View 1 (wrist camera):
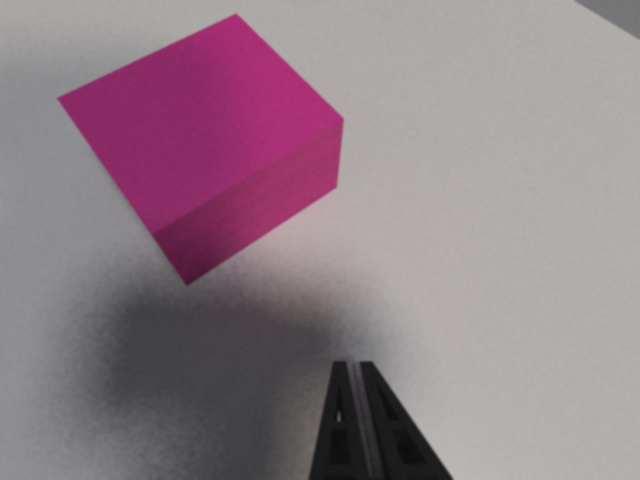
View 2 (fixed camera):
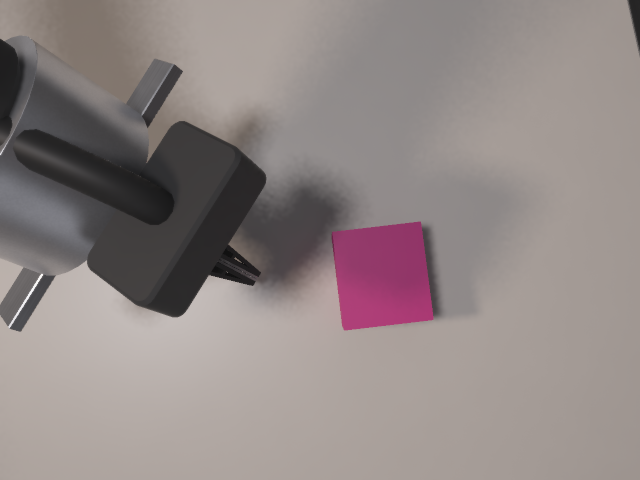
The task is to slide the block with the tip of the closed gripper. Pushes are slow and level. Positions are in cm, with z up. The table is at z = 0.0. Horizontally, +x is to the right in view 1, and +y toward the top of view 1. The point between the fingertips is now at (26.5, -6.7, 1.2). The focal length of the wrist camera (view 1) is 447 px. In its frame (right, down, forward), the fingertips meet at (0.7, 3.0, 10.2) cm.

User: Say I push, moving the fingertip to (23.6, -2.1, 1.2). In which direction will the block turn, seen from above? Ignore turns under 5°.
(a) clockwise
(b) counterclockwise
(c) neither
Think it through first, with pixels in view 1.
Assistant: The push goes from (352, 370) to (241, 197).
In view 1, it goes mostly up.
The center of mass is at (211, 147). Projected to the push's height, it's at (214, 154).
The push's line passes through the center of mass.
Pushing up, through the center of mass, slides it with almost no turn.
Answer: c
